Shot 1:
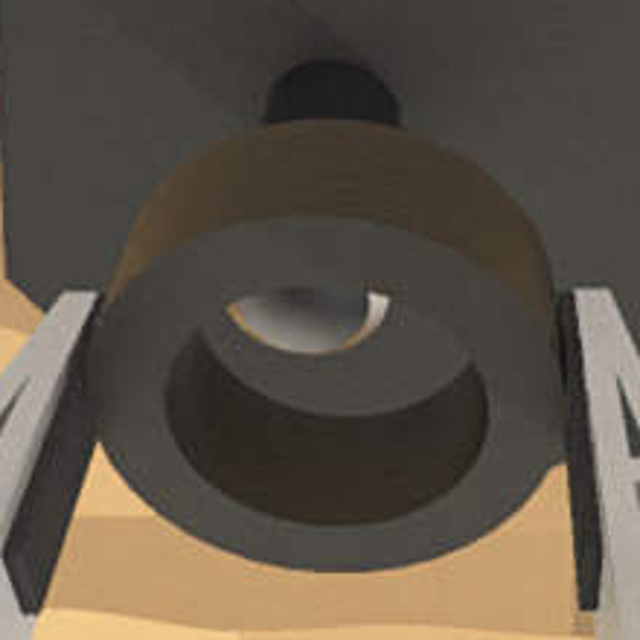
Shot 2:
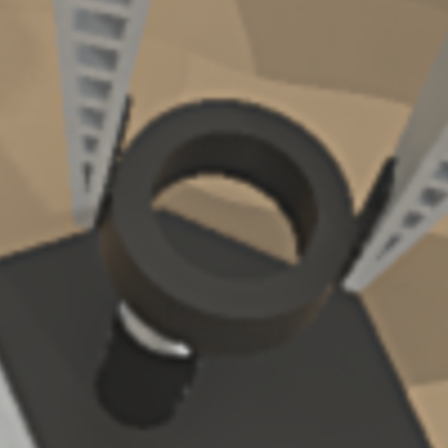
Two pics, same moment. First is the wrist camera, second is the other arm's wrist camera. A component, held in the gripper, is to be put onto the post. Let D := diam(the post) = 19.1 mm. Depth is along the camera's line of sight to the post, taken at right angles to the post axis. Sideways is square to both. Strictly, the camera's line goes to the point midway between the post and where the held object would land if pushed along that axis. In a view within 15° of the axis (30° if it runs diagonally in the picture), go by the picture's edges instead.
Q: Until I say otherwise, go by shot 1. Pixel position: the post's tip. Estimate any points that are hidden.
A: (303, 300)
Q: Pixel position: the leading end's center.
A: (341, 308)
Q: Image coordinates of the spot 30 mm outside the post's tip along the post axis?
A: (271, 491)
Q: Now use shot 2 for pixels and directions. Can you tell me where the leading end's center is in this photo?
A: (218, 247)
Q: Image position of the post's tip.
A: (172, 301)
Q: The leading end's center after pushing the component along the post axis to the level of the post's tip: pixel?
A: (207, 274)
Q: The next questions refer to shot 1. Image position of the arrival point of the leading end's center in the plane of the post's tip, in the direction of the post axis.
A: (348, 247)
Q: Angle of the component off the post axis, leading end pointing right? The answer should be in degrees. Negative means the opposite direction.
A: 0
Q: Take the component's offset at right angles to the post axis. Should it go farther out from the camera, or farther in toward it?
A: Farther out from the camera, 8.2 mm.
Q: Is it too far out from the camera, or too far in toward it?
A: Too far in toward the camera, 8.2 mm.
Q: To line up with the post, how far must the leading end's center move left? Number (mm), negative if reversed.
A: +4.1
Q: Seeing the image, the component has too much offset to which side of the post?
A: The right
